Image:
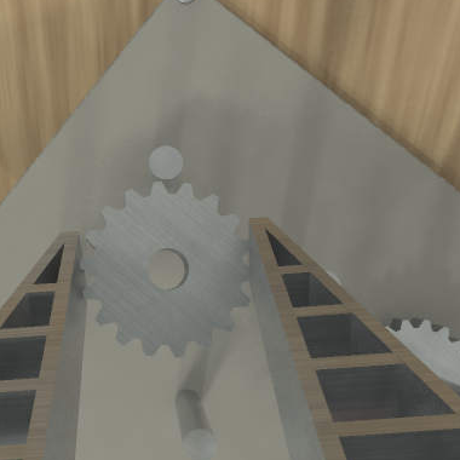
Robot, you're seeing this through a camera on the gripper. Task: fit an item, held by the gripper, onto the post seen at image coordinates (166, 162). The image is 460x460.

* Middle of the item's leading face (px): (164, 270)
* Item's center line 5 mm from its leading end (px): (166, 269)
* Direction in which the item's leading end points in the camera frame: [-0.07, 0.06, 1.00]
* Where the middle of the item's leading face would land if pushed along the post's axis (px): (163, 269)
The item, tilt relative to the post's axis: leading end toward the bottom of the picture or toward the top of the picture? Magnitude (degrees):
Down, 3°
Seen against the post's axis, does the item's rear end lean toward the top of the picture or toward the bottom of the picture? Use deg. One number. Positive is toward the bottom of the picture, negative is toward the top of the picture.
-3
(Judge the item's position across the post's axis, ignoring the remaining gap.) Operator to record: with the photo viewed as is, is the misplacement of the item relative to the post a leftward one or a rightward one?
Leftward
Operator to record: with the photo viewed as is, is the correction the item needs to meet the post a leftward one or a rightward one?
Rightward
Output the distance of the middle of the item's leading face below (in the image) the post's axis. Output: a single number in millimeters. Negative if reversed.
+28.1
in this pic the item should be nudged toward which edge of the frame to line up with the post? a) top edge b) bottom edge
a
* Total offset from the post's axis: 28.1 mm
